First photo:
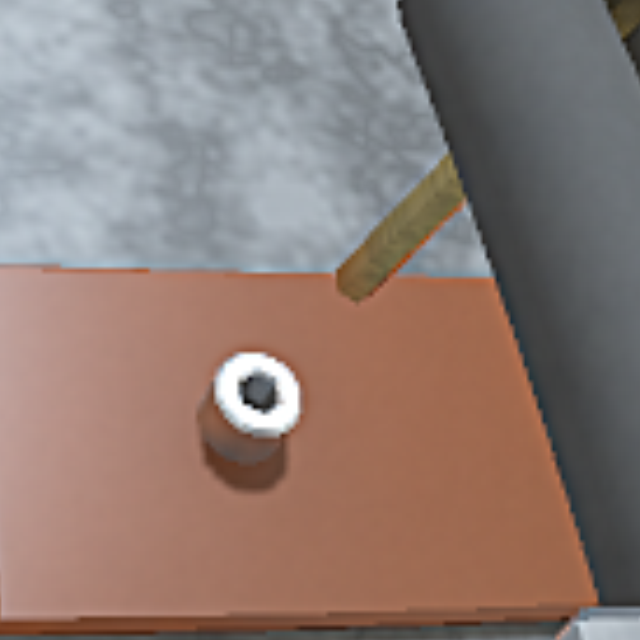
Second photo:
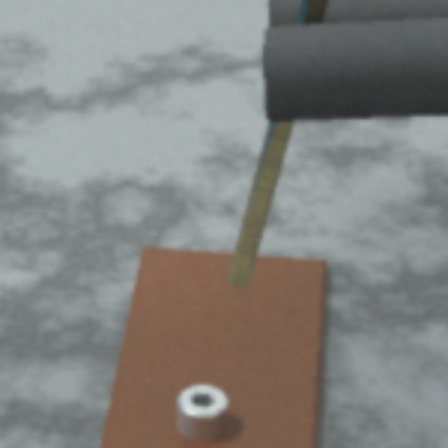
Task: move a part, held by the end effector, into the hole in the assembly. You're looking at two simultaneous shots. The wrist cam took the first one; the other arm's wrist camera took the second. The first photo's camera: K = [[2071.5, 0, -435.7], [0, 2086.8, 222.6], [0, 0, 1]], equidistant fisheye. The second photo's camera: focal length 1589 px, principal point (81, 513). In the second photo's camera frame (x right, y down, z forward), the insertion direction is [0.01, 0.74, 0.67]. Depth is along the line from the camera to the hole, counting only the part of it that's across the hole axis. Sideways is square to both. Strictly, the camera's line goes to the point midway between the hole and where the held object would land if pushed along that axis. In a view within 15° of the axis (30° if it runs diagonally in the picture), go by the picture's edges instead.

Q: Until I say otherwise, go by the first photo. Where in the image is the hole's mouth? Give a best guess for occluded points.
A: (260, 391)
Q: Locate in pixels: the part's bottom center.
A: (353, 282)
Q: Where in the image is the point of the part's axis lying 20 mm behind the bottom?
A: (490, 144)
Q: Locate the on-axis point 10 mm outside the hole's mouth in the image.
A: (307, 320)
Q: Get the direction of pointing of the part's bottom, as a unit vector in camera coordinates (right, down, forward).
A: [-0.06, 0.41, 0.91]
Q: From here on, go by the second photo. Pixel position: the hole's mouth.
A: (203, 399)
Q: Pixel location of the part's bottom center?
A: (237, 283)
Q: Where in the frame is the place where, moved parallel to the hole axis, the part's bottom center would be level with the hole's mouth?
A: (228, 407)
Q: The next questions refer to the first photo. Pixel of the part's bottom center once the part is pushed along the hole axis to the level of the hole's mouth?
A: (249, 436)
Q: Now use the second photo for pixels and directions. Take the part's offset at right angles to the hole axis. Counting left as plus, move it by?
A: 3.6 mm
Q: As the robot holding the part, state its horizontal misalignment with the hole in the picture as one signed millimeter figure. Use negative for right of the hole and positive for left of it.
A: -3.6 mm
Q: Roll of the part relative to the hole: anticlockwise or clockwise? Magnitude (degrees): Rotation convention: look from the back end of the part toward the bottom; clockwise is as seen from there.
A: Unclear from this view: somewhere between 7.0° clockwise and 23.0° anticlockwise. A closer look or another angle would help.
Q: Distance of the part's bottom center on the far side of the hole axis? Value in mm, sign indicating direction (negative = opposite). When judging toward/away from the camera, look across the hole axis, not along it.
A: -1.7
